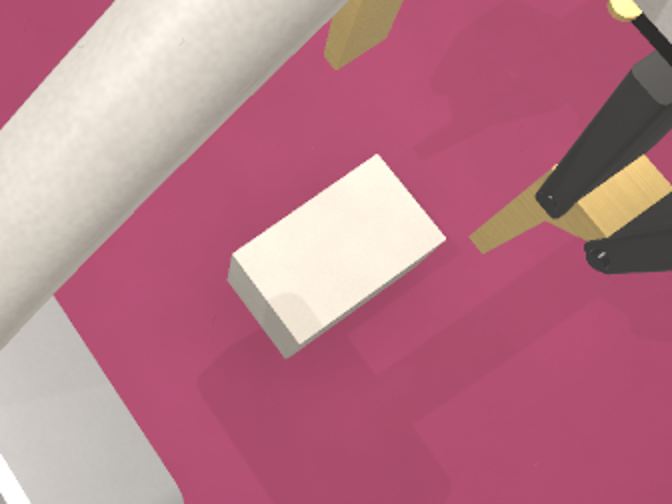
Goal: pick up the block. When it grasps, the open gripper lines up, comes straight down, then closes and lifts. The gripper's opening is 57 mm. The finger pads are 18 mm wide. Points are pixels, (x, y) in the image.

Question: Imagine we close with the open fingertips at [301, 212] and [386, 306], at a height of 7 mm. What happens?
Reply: It's held firmly, and lifts cleanly.
